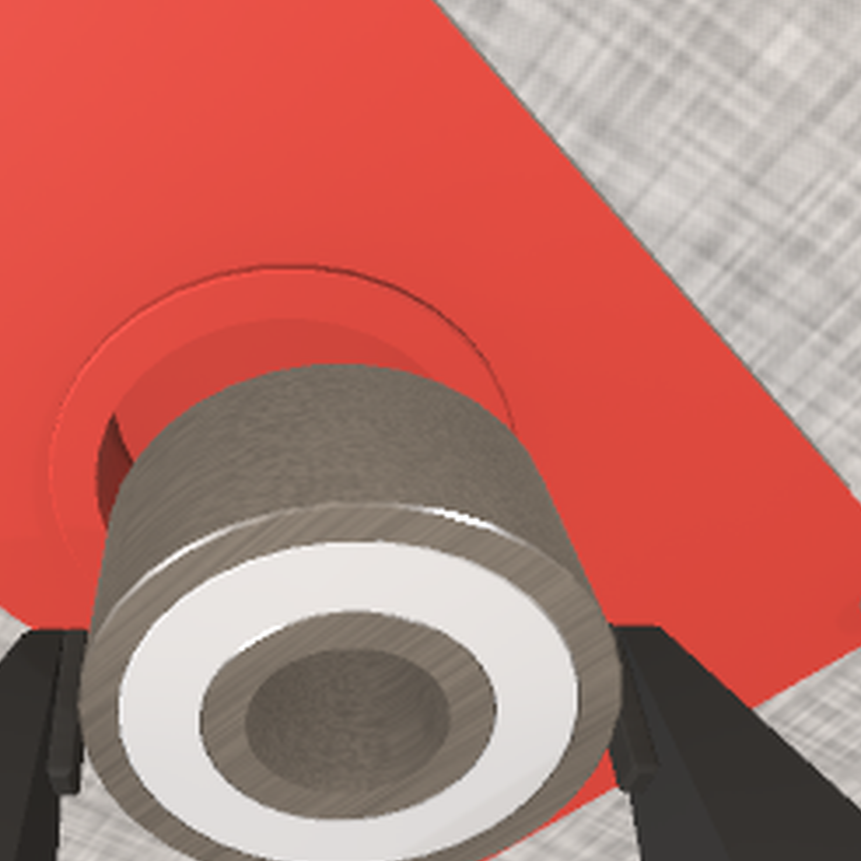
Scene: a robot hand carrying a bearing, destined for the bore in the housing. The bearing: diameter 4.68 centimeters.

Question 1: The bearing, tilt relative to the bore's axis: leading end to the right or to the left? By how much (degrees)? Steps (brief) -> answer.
Leading end at (328, 561)
20 mm back along its center line: (344, 701)
If it were straight, that would be at (345, 699)
The difference has a component of 0.8 px to the left
At about 11.3 px/mm, that's 0.8 / 11.3 = 0.1 mm
Its rear end leans asin(0.1 / 20) = 0° that way
Answer: 0°
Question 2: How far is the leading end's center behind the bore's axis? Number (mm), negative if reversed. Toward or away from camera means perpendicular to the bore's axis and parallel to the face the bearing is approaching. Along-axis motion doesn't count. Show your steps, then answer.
Leading end at (328, 561), bore at (282, 490)
Gap along the axis ≈ 21.1 mm
Pushed straight in, it lands at (315, 455)
Its miss has a component of 32.1 px toward the viewer
Scale that way ≈ 6.75 px/mm
Offset = 32.1 / 6.75 = 4.8 mm
Answer: -4.8
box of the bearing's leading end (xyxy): [107, 365, 553, 716]
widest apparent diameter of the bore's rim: 375 px
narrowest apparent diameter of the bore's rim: 312 px
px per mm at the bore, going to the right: 8.0
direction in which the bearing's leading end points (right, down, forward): [0.01, -0.53, 0.85]
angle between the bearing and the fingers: 16°
